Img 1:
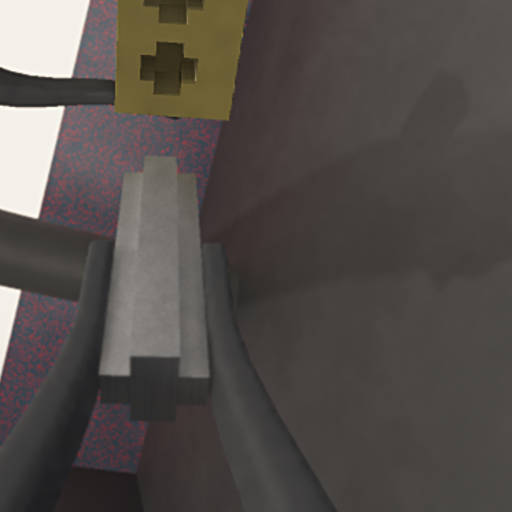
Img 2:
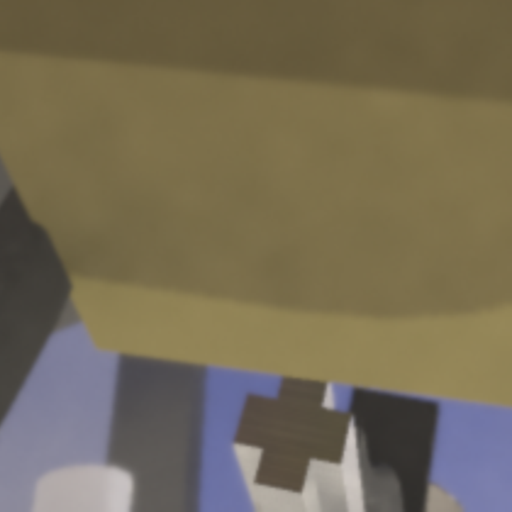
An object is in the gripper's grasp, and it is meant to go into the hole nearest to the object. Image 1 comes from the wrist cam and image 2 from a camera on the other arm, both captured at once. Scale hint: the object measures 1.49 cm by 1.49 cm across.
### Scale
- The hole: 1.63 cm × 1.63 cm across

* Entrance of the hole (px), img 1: x=168, y=69
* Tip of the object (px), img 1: x=159, y=185
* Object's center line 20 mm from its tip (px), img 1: x=157, y=249
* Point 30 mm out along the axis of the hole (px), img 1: x=168, y=120
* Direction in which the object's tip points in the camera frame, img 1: [0.01, -0.56, 0.83]
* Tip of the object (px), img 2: x=292, y=427
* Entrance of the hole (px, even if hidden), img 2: x=297, y=220
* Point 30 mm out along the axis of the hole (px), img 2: x=318, y=353
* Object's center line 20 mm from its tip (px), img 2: x=304, y=481
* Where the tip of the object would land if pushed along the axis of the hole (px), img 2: x=247, y=226
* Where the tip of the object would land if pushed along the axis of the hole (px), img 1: x=162, y=84
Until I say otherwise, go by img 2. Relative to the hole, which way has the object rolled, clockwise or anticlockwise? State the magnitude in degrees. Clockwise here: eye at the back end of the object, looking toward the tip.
3° anticlockwise
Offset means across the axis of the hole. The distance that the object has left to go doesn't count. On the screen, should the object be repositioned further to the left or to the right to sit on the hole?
It should be repositioned further to the right.
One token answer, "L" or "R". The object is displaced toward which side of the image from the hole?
L
